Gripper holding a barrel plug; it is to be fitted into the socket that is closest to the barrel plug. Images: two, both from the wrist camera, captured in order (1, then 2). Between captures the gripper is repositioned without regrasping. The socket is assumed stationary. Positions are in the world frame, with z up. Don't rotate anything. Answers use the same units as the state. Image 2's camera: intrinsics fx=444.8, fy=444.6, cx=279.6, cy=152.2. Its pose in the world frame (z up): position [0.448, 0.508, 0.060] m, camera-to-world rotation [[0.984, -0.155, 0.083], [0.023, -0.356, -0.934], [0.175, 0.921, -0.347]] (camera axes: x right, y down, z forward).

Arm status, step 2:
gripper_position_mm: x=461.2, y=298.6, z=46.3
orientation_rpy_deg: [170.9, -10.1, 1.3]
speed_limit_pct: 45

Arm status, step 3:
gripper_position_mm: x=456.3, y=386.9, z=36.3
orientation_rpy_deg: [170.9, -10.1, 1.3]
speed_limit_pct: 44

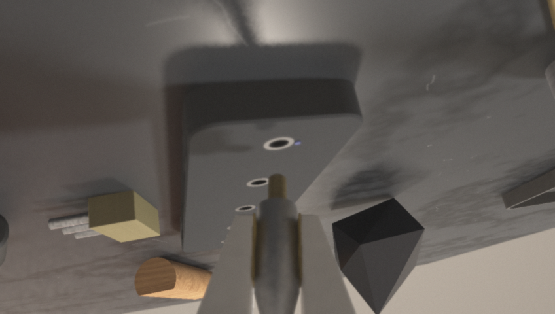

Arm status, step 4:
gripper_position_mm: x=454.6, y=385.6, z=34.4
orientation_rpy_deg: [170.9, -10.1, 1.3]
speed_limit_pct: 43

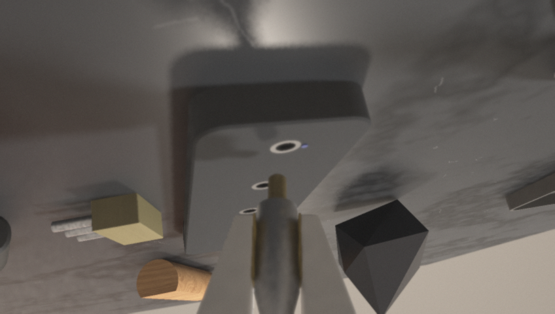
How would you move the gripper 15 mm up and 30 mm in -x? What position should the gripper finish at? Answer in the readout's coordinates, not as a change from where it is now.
x=424.6, y=385.6, z=49.4
